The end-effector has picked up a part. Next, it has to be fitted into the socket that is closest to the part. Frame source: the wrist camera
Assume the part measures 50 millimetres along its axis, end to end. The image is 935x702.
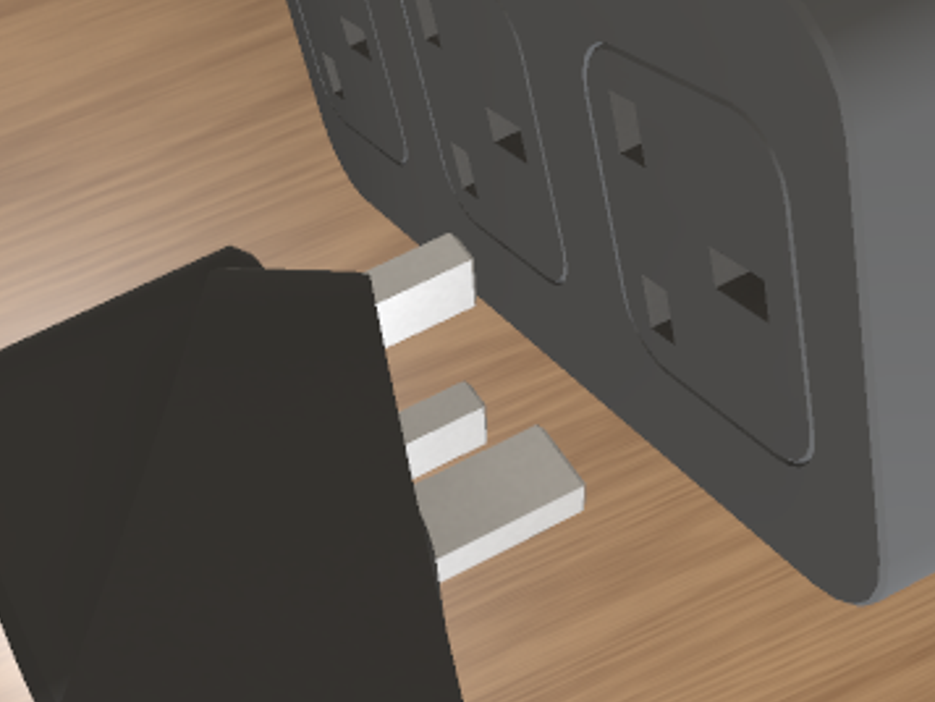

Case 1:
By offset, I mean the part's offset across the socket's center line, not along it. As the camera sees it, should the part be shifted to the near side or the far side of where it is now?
the far side
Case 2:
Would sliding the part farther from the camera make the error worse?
No
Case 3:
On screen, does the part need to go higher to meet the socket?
Yes
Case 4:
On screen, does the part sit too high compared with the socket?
No
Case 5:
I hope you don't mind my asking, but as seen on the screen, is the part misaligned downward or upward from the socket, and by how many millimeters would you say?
Downward, 6.2 mm
